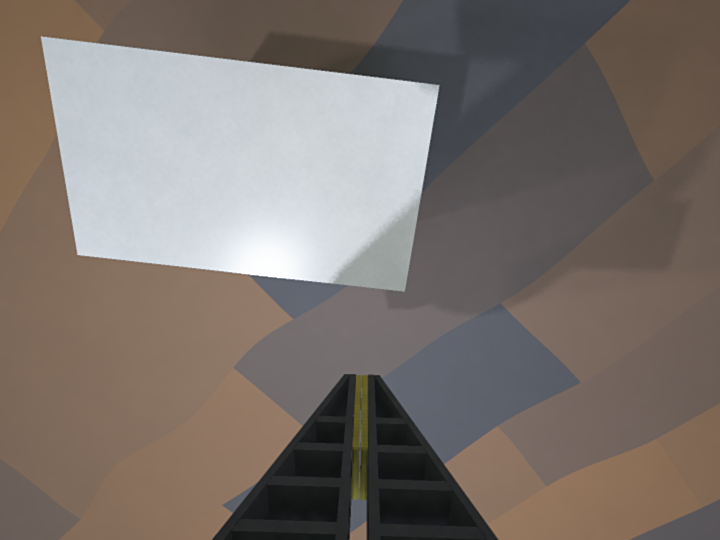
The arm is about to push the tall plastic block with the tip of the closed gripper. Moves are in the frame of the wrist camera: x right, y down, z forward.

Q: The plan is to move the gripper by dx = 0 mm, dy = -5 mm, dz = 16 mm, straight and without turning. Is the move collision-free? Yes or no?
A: Yes

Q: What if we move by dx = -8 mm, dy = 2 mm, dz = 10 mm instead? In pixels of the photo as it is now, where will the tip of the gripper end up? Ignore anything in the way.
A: [335, 389]

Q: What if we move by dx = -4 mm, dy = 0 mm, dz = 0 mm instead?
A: [346, 396]

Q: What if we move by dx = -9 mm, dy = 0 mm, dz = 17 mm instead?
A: [335, 375]

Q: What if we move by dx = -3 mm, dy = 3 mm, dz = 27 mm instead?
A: [351, 374]
